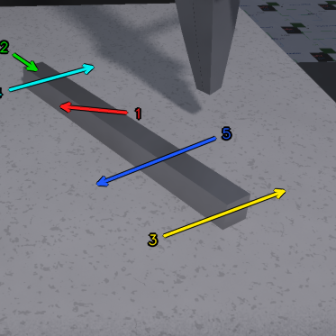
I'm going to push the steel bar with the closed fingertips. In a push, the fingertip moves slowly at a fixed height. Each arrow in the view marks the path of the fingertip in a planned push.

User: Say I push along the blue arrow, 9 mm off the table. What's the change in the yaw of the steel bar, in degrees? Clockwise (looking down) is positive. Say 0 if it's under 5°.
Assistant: 32
